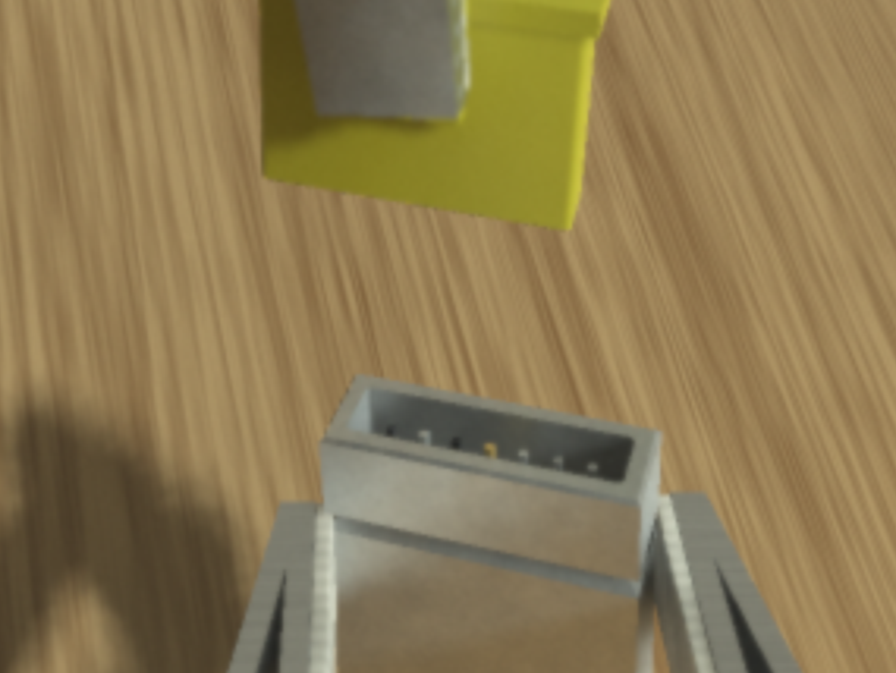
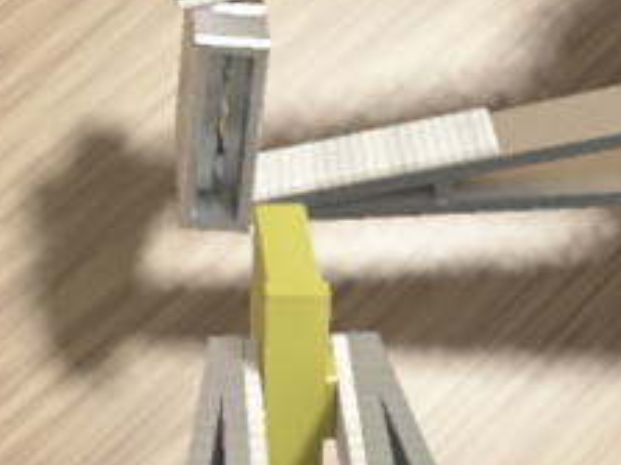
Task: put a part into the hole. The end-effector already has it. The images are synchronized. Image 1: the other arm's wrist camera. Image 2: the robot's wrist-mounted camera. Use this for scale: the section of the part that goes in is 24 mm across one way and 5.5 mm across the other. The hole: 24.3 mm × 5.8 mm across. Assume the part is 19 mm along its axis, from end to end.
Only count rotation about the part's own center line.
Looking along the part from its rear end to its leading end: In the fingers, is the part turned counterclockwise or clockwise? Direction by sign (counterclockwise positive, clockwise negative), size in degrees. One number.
-3
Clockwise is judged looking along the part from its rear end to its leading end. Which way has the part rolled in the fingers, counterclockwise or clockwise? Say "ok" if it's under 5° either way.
ok
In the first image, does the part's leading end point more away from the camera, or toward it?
Away
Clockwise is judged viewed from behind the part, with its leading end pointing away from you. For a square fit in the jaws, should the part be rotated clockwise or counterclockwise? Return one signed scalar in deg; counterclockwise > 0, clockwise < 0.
3
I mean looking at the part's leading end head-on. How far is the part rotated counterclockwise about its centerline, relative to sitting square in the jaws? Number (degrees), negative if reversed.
3
